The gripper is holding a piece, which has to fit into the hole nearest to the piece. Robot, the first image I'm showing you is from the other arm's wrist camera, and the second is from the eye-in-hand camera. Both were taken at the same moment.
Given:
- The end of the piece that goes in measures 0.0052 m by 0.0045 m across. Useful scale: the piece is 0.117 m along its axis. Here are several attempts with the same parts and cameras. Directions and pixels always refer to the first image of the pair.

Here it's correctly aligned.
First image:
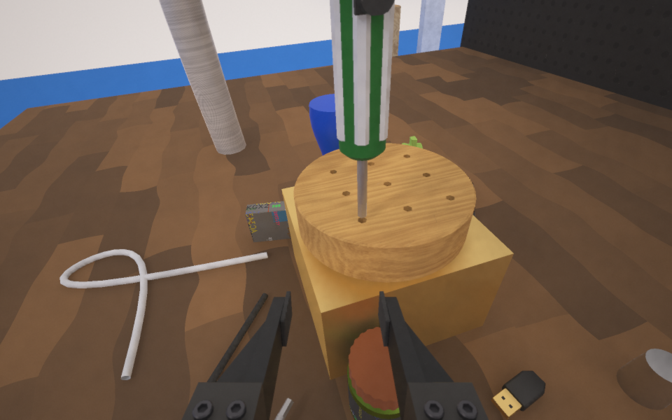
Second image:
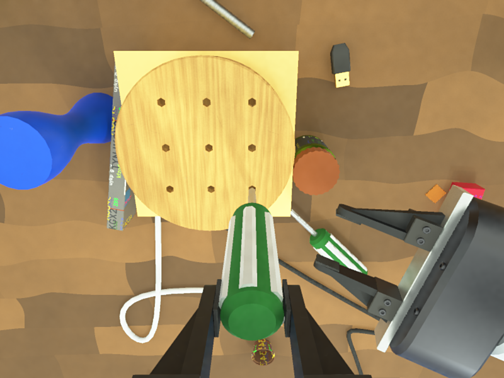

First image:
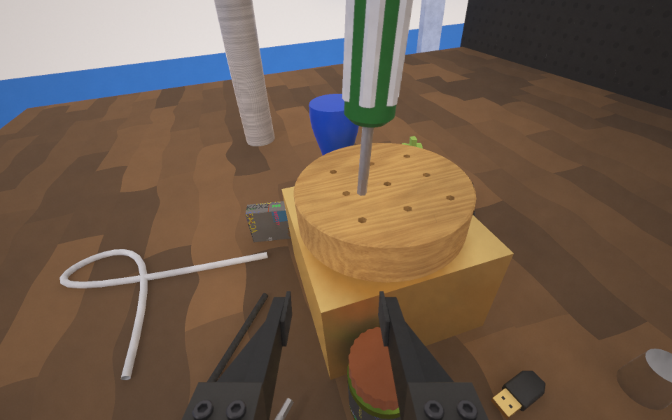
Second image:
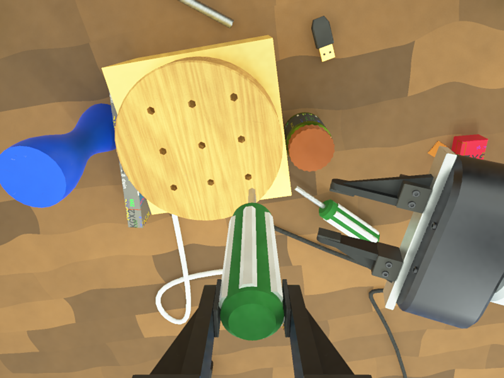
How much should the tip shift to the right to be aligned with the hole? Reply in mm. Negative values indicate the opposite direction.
0.2

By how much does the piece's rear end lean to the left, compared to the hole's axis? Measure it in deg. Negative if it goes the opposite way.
-4

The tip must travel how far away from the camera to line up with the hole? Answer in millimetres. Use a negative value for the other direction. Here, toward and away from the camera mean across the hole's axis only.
3.0
